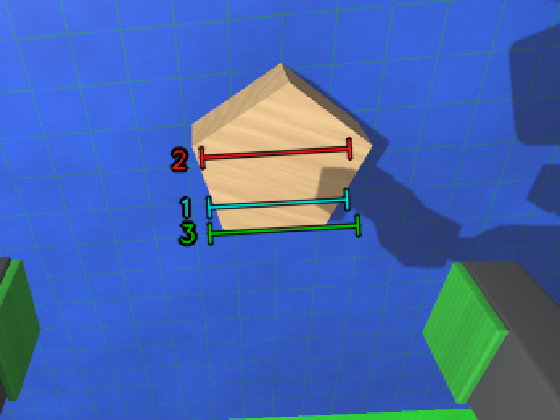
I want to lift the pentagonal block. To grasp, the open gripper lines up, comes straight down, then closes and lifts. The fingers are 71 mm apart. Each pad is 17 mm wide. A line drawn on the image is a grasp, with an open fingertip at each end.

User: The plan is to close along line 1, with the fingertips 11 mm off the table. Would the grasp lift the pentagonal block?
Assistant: Yes.
